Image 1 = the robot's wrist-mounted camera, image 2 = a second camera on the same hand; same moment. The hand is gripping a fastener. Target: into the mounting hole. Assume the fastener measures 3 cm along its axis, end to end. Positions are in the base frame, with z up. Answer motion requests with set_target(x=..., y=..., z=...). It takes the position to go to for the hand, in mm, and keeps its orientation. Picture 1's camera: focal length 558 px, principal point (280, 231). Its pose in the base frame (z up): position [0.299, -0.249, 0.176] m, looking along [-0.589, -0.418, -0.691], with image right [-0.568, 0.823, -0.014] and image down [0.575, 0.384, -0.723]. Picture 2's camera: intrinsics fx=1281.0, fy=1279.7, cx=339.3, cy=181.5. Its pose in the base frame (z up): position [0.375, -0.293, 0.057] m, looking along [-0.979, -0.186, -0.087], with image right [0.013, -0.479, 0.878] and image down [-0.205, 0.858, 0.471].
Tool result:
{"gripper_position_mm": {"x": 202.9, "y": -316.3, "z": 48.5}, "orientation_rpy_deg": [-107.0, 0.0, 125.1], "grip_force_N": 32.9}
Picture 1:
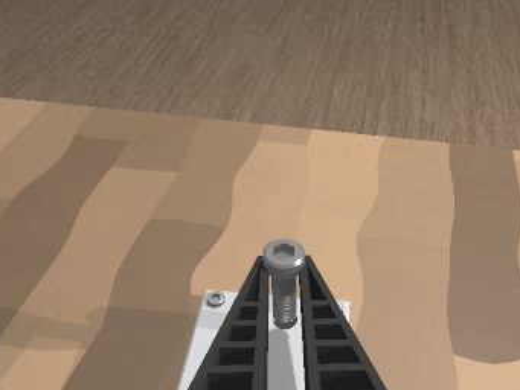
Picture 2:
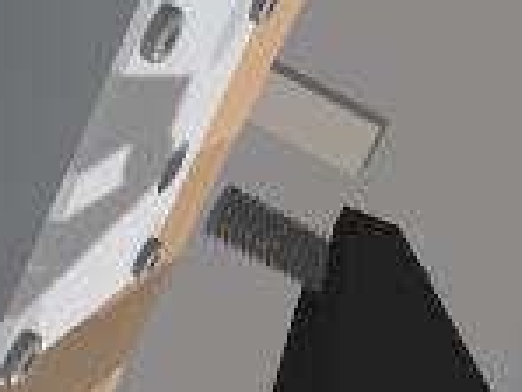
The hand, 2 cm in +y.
set_target(x=202.9, y=-296.3, z=48.5)
